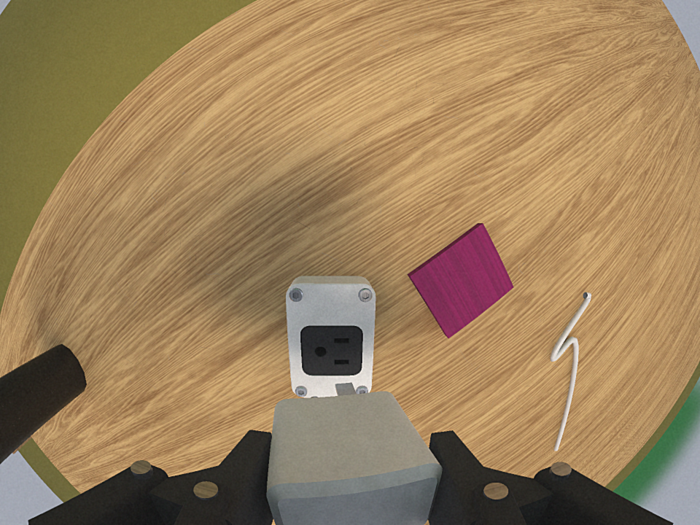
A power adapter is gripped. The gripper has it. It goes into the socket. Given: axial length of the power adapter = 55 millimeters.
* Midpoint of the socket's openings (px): [331, 351]
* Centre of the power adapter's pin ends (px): [330, 399]
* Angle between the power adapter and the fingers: 11°
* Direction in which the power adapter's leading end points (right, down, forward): [-0.18, -0.06, 0.98]
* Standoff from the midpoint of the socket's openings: 0.0454 m
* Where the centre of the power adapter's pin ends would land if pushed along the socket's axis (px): [330, 348]
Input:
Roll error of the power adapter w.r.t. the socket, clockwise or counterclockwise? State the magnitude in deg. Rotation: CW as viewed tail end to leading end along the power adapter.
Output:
Counterclockwise, 1°
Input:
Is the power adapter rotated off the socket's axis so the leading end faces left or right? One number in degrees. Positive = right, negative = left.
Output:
-6
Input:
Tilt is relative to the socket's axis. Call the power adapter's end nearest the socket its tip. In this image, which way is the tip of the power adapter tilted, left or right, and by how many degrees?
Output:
Left, 6 degrees
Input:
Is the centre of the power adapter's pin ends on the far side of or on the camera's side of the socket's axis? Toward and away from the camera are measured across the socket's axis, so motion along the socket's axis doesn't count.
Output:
Camera's side
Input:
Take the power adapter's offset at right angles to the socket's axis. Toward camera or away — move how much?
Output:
2.2 mm away from the camera.
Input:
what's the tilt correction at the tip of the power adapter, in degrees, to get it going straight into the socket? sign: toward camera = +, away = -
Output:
+5°
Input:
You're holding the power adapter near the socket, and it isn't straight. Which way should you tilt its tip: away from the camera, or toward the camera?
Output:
toward
